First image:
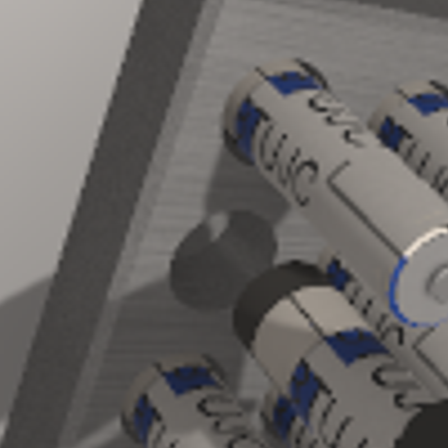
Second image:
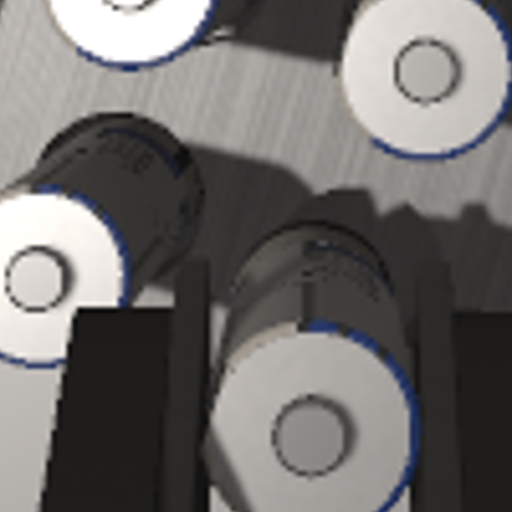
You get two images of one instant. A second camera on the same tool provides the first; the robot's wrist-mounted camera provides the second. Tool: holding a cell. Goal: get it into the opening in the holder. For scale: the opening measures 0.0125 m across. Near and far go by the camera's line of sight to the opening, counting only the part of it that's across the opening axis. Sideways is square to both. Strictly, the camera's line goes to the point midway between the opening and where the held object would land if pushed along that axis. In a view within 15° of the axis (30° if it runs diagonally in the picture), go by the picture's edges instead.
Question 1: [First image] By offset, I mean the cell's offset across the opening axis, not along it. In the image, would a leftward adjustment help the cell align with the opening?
Yes
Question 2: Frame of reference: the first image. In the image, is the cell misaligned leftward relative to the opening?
No
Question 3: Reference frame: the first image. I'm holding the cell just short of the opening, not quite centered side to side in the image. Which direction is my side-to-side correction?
Leftward.
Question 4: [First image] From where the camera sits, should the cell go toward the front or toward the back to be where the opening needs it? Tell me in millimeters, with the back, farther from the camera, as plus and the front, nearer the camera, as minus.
+1.8 mm
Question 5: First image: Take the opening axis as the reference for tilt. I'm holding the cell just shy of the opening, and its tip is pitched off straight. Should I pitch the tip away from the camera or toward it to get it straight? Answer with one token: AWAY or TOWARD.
AWAY
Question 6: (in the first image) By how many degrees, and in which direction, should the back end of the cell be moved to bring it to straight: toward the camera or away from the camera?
3°, toward the camera
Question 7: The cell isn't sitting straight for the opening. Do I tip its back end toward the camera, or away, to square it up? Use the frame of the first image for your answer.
Toward
